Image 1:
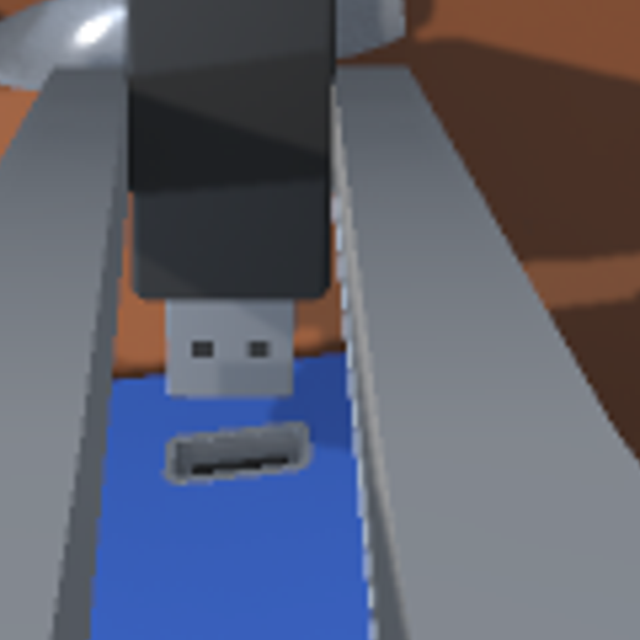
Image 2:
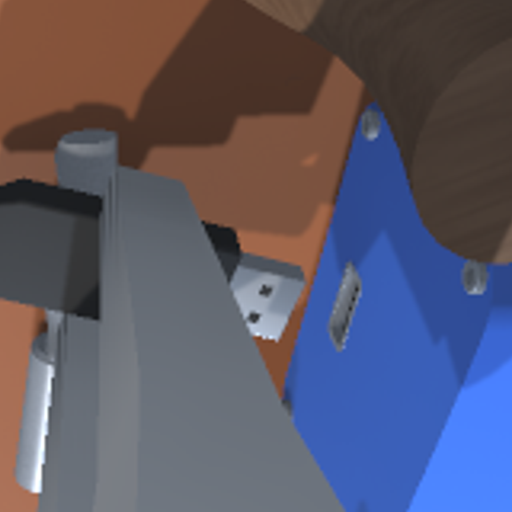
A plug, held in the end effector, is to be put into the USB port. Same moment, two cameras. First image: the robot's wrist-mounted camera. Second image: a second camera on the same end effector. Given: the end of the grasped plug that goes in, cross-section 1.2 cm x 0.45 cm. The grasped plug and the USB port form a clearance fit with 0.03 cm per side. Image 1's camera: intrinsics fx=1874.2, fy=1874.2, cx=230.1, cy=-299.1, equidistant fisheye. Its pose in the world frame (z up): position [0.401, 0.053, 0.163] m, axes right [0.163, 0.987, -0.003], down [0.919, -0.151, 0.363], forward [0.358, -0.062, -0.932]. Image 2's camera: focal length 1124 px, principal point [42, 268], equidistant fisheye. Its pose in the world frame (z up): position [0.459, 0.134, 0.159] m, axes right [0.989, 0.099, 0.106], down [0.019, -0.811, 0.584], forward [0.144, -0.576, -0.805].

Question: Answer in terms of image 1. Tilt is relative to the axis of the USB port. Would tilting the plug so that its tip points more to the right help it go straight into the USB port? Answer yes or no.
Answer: yes
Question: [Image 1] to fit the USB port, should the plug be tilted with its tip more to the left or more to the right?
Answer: right
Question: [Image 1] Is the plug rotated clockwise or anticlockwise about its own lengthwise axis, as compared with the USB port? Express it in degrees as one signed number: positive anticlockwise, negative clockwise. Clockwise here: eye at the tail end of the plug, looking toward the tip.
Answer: 1
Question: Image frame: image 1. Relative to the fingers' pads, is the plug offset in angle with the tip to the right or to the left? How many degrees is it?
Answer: 0°
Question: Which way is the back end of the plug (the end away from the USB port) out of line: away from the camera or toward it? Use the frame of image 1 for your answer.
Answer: Away from the camera
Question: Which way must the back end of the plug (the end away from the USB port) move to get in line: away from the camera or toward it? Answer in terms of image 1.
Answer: Toward it
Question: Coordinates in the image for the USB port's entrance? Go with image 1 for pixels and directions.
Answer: [237, 453]
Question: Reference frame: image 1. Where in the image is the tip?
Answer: [230, 384]
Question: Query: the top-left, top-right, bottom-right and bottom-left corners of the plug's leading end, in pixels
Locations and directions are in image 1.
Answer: [169, 371], [292, 371], [293, 397], [167, 397]
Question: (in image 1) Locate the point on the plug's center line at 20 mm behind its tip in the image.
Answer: [230, 208]
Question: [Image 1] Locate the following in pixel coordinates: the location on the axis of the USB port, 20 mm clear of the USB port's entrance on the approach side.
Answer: [202, 304]
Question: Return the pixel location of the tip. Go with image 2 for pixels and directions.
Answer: [290, 303]
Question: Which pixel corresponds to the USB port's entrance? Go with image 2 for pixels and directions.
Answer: [344, 307]
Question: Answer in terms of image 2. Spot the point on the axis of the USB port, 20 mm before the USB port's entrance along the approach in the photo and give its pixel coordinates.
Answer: [227, 306]
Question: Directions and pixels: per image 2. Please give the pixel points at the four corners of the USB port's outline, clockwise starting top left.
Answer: [349, 266], [359, 285], [339, 347], [330, 328]
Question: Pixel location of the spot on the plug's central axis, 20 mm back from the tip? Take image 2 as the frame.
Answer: [171, 276]
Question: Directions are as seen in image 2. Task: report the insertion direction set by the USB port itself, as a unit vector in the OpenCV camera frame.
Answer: [0.99, 0.02, 0.14]
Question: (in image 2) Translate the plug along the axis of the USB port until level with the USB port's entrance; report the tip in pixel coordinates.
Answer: [346, 304]
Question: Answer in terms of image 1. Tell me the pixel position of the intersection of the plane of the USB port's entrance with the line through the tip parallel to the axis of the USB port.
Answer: [246, 455]
